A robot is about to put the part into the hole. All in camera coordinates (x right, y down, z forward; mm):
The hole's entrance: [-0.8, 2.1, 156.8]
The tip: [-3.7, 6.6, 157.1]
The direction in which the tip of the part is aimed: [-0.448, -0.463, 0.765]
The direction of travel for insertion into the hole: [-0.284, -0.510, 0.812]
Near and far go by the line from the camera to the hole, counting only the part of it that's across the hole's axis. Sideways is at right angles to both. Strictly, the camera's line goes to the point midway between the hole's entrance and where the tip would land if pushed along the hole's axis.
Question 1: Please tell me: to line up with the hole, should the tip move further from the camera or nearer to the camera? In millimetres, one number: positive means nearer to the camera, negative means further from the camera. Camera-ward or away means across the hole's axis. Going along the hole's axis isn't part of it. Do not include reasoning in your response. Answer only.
3

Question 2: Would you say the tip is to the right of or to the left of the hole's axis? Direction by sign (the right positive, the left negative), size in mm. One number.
-5

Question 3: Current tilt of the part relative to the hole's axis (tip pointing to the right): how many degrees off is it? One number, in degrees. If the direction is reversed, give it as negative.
-10
